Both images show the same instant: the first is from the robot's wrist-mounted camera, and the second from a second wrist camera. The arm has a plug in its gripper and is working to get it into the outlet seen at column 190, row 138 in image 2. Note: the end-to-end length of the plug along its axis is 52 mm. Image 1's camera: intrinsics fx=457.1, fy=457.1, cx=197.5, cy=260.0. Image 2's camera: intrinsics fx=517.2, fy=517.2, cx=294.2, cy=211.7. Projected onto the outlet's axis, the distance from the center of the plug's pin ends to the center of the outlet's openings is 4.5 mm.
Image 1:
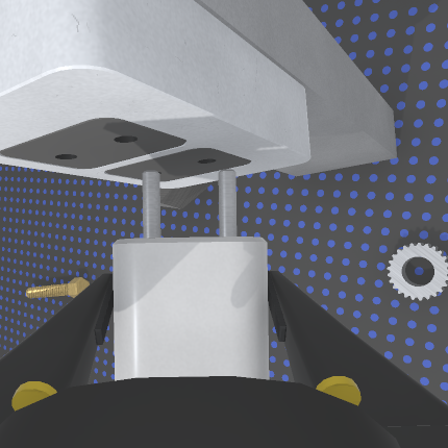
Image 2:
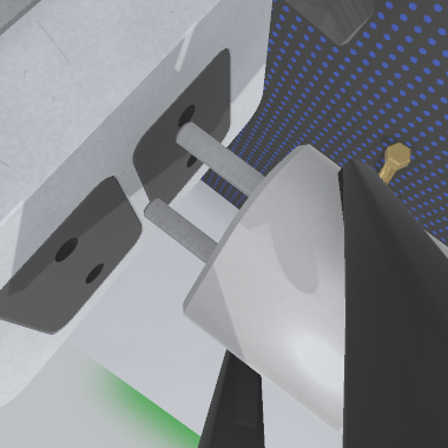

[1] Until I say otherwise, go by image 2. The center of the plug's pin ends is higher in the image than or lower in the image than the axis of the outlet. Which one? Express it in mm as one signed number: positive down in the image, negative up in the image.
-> 7.8

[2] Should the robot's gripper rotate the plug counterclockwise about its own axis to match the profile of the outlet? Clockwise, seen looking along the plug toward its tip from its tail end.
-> yes
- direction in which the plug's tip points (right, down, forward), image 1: [-0.02, -1.00, 0.00]
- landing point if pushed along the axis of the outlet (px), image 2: (145, 156)
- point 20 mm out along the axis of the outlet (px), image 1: (184, 237)

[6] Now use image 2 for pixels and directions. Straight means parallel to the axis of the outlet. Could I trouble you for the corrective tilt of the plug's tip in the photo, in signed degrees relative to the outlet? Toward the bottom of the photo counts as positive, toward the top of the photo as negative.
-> +2°

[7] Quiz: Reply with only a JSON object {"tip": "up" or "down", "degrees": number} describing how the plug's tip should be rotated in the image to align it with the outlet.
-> {"tip": "down", "degrees": 2}
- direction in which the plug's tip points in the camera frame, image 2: [-0.80, -0.60, 0.05]
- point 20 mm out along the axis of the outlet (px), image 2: (269, 192)
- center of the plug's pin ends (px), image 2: (165, 170)
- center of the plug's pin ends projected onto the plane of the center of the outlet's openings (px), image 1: (187, 153)
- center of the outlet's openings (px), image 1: (178, 167)
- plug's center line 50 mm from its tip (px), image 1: (192, 371)

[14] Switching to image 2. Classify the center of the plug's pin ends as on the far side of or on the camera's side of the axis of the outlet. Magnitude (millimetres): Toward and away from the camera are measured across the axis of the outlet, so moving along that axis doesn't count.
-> camera's side, 14.2 mm

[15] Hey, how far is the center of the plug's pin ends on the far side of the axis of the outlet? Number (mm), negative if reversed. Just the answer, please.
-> -14.2

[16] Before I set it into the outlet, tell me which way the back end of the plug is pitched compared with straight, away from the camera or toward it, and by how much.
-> Away from the camera by 3°
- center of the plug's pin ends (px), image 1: (189, 171)
